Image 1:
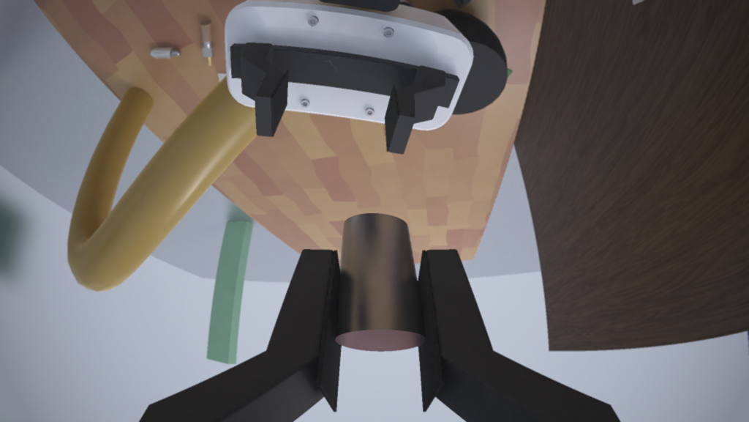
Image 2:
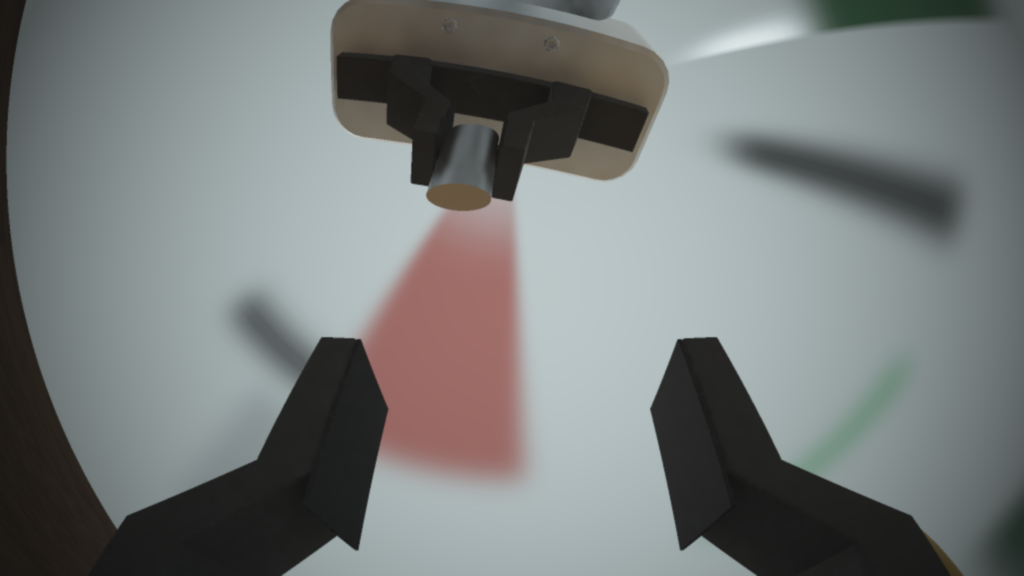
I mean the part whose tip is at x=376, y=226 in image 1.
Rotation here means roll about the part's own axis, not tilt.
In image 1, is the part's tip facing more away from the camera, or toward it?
Away

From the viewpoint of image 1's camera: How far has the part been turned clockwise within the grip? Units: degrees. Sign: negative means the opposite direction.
6.5

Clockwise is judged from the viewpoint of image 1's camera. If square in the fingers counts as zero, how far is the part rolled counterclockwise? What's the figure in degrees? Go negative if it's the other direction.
-6.5

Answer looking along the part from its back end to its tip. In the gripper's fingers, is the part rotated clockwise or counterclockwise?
Clockwise

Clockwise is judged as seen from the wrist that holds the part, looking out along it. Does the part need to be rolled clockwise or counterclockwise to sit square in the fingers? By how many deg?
Counterclockwise, 6.5 degrees
